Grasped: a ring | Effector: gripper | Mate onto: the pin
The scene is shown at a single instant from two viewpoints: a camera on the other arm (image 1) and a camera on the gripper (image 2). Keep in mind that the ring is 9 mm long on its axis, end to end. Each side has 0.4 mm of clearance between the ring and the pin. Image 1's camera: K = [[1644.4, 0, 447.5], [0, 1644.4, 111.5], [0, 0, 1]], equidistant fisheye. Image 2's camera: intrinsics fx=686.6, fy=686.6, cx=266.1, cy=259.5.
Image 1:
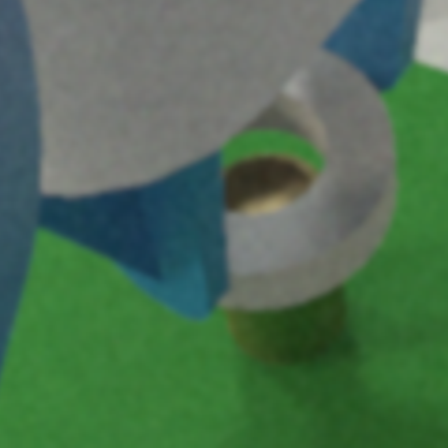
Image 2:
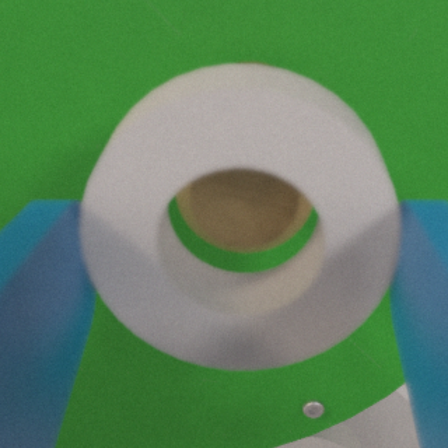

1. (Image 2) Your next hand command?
It's lined up and straight, so push it straight on.
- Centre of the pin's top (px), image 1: (264, 201)
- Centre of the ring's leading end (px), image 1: (261, 190)
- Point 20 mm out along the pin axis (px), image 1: (248, 116)
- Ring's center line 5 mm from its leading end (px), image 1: (257, 169)
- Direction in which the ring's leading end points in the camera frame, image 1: [0.01, 0.57, 0.82]
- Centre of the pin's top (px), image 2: (244, 199)
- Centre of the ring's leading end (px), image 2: (243, 208)
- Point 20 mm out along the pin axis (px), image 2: (237, 287)
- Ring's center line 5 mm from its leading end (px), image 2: (242, 227)
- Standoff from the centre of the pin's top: 3 mm
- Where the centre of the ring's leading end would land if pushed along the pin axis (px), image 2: (244, 198)
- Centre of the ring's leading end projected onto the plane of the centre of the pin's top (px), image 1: (263, 201)
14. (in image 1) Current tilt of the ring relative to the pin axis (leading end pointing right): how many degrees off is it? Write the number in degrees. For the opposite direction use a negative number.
0
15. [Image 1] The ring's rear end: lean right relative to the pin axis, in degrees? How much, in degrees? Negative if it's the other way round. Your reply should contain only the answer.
0
